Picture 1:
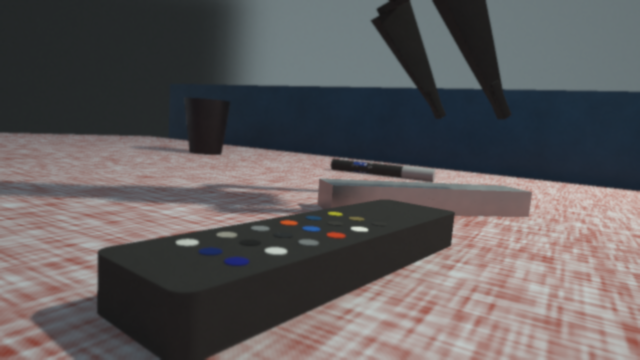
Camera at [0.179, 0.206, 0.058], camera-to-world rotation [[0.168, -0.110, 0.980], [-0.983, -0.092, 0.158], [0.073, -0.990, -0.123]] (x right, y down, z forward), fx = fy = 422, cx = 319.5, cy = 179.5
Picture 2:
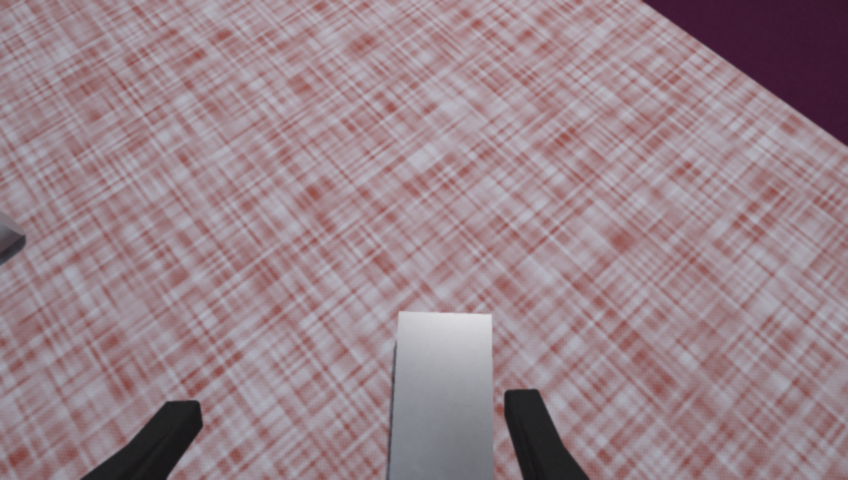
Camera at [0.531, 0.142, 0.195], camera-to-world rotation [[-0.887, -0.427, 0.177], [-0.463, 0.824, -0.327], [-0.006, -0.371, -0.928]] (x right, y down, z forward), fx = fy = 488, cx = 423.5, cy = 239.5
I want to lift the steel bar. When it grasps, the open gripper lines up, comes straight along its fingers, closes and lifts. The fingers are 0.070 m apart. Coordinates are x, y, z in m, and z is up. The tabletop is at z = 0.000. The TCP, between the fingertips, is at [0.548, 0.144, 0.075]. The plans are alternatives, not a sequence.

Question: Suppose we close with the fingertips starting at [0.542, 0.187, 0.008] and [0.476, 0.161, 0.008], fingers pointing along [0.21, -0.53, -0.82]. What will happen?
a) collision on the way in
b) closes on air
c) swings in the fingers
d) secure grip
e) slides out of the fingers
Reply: d

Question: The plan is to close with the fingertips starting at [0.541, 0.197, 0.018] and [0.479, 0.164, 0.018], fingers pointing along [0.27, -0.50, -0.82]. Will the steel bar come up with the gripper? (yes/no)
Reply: yes

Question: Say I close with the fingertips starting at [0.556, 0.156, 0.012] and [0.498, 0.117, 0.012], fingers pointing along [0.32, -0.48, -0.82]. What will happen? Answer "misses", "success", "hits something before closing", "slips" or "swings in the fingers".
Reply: swings in the fingers

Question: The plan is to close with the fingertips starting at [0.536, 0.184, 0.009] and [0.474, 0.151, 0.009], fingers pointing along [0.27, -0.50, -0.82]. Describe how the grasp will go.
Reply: It's held firmly, and lifts cleanly.

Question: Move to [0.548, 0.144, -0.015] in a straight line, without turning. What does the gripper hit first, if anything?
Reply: The steel bar

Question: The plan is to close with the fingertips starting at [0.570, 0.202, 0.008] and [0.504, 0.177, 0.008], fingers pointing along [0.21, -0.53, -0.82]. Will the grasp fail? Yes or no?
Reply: Yes
